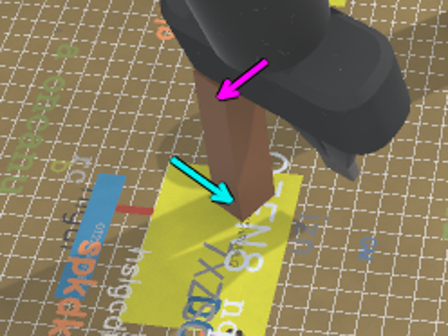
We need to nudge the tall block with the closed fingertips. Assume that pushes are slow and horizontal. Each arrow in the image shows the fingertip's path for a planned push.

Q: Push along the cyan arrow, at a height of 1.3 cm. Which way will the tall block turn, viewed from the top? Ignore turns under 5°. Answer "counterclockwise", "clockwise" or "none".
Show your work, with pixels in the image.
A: The push goes from (173, 160) to (229, 199).
In the image, it goes mostly right.
The center of mass is at (236, 136). Projected to the push's height, it's at (243, 183).
The push's line passes below the center of mass.
Pushing right, below the center of mass, turns it counterclockwise.
Answer: counterclockwise
